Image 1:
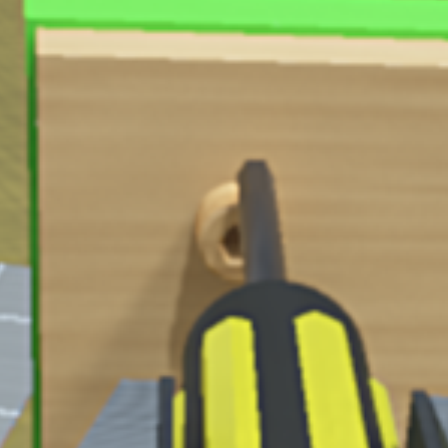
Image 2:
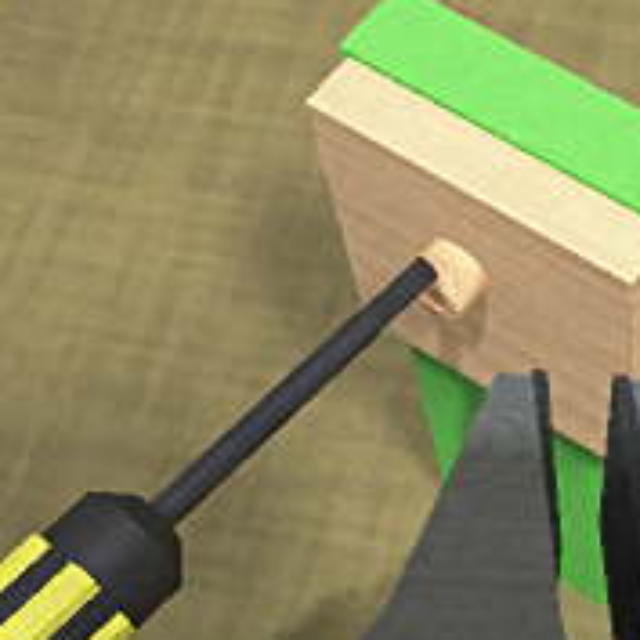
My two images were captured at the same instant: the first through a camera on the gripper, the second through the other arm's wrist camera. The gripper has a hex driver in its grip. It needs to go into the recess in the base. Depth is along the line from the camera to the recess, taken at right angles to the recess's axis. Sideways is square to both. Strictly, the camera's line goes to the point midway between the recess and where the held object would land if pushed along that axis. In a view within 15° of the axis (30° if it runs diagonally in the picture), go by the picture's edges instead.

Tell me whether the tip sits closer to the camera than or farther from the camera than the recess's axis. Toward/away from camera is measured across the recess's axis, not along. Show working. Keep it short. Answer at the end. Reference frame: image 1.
Image 1: tip at (255, 174), recess at (241, 244)
Image 2: tip at (428, 267), recess at (431, 297)
Let g be the gap along the axis, d the offset away from image 1's camera, and s the offset to the right in image 1
s ≈ 2.9 mm
In image 1 it looks -5.9 mm out along the axis: 0.41 g + 0.91 d - 0.02 s = -5.9
In image 2 it looks -2.3 mm out along the axis: 0.92 g + 0.28 d - 0.27 s = -2.3
Solving: g = 0.4 mm, d = -6.6 mm
Answer: Closer

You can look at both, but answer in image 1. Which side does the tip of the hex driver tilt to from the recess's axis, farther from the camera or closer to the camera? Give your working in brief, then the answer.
If it were straight, the hex driver would be seen about 22° from end-on
It's seen about 18° from end-on
Its tail end leans 22 - 18 = 4° closer to the camera, so its tip points farther from the camera
Answer: Farther

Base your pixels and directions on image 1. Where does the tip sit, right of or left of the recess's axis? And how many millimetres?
Right, 2.9 mm
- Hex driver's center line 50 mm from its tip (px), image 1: (277, 400)
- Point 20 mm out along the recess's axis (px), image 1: (264, 336)
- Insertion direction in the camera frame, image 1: [-0.14, -0.54, 0.83]
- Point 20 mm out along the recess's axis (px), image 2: (322, 423)
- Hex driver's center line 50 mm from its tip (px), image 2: (93, 578)
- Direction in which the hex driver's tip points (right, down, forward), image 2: [0.63, -0.68, 0.38]
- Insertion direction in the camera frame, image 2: [0.57, -0.74, 0.35]
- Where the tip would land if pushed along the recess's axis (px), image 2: (430, 265)
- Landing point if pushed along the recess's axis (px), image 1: (254, 173)
